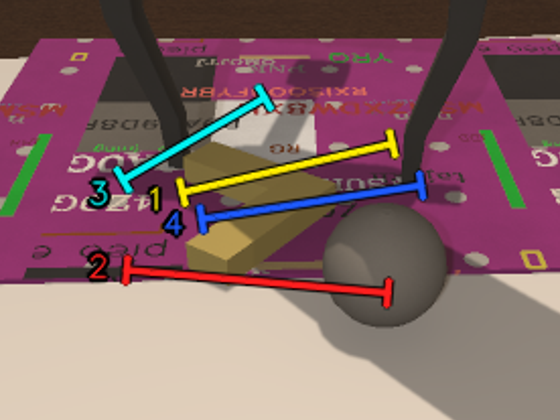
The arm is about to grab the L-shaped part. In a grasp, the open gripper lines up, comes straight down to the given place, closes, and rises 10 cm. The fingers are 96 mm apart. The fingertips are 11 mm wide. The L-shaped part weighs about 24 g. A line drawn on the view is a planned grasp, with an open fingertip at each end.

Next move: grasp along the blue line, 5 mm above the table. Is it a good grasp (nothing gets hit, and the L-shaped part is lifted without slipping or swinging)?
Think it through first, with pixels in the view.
Open fingertips: (201, 219) and (421, 185)
Way in: clear.
The fingers overlap it by 7 mm from their tips.
Width at the pads: 34 mm
Once gripped, the pads press on it about 20° from head-on.
Weight: about 24 g
Center of mass: (254, 203), 16 mm horizontally from the middle of where it's gripped
The pads can hold that.
Answer: Yes
